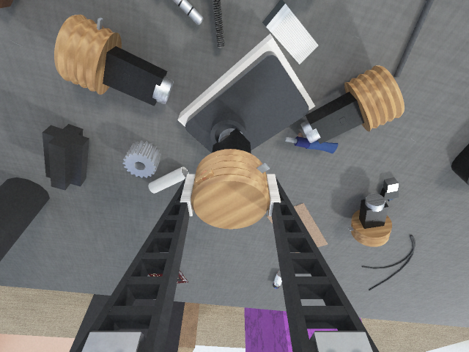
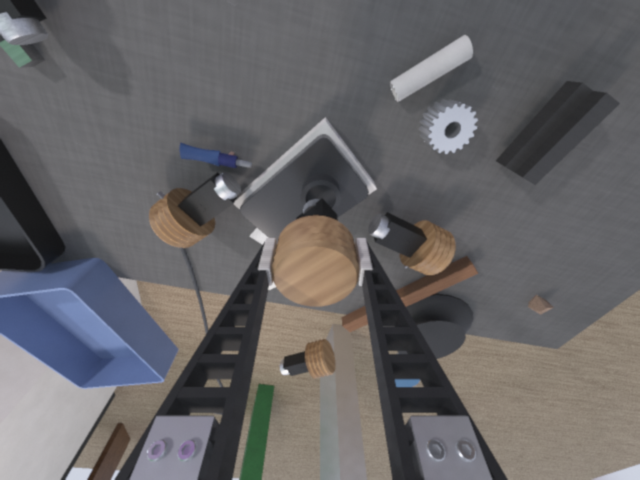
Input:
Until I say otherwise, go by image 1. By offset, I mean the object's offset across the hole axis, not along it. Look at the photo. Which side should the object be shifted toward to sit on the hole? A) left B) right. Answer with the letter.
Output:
A

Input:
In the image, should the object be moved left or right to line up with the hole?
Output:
Left

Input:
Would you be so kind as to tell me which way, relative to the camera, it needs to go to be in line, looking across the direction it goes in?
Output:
Away from the camera

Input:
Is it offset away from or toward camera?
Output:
Toward
